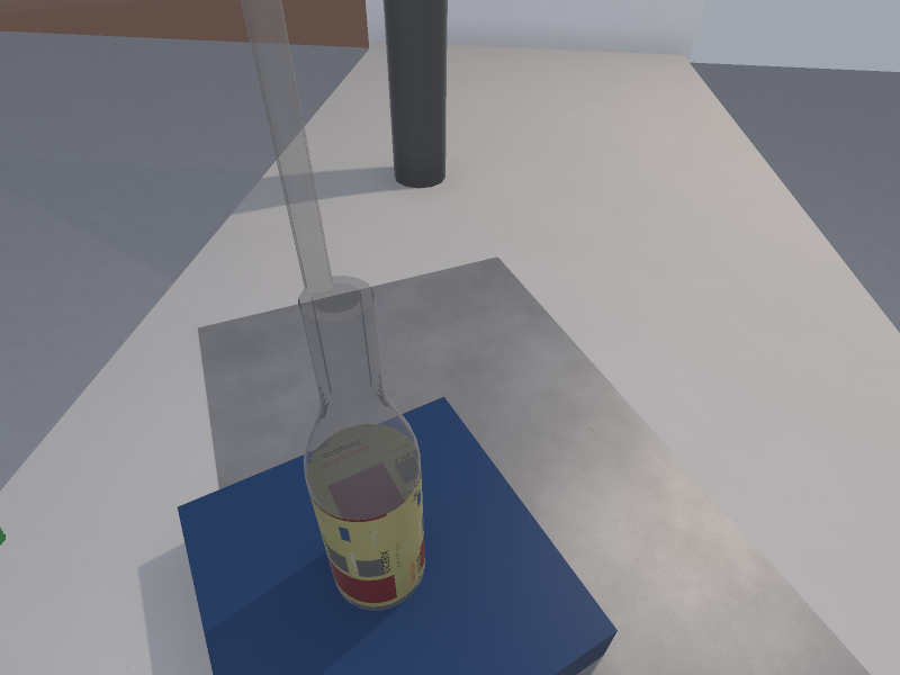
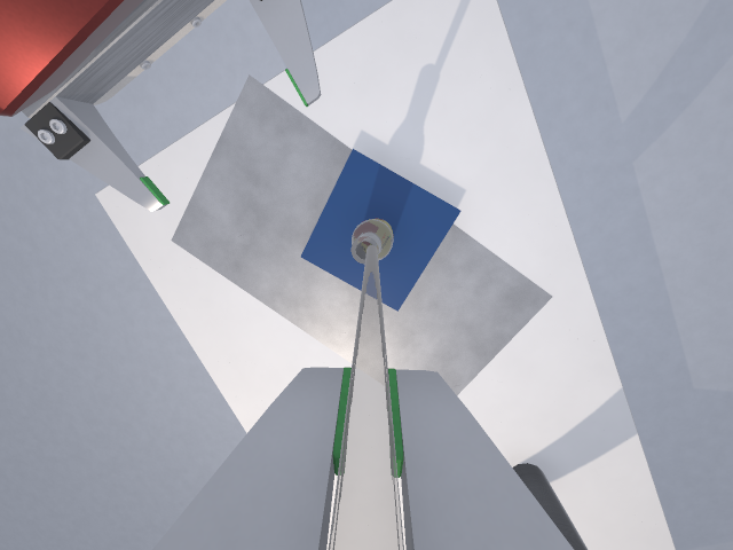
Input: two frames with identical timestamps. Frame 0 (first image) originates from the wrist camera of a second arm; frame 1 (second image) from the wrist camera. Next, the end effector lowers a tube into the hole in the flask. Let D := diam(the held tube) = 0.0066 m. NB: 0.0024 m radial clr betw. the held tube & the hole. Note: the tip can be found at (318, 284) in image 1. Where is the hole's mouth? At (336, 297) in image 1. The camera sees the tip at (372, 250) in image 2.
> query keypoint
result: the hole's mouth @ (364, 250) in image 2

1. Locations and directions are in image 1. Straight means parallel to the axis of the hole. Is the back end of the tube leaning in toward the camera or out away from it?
away
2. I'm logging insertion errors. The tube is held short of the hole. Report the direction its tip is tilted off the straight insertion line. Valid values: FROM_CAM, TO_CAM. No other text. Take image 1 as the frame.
TO_CAM
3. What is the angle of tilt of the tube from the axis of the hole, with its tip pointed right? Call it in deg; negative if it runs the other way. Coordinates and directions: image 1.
1
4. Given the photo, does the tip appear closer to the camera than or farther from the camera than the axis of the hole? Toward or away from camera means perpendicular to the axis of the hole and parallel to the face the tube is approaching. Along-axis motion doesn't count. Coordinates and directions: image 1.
Farther
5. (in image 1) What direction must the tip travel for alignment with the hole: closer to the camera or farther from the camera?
Closer
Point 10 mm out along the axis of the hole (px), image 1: (330, 261)
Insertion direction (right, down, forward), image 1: [-0.02, 0.75, 0.67]
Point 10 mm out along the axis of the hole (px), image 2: (363, 252)
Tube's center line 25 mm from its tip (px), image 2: (371, 258)
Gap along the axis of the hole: 2.0 mm
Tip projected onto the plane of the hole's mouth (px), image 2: (372, 249)
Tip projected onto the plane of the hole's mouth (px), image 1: (320, 291)
